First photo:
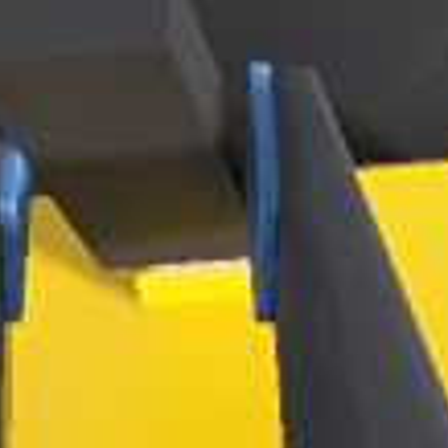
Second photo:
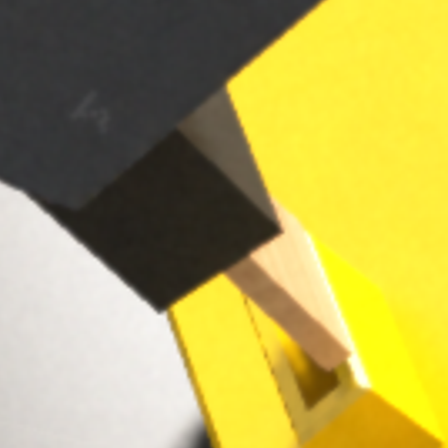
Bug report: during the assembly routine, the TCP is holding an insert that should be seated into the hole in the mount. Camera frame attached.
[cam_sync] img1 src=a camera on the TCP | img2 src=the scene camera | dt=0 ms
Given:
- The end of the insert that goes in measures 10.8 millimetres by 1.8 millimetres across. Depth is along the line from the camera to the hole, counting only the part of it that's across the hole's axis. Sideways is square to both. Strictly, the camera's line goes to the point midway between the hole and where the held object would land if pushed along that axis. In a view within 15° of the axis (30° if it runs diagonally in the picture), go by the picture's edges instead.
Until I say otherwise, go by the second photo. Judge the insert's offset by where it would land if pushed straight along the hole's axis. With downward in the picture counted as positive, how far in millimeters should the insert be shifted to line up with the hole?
+2.2 mm
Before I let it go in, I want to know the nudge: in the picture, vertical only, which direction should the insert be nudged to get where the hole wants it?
Down
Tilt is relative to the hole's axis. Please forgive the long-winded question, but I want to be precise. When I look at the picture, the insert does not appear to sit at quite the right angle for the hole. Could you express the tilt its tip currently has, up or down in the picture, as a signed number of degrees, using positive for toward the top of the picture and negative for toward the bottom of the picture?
-5°
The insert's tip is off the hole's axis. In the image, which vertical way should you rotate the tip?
Up
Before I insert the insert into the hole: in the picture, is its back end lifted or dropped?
Lifted
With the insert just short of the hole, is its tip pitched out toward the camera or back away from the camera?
Back away from the camera
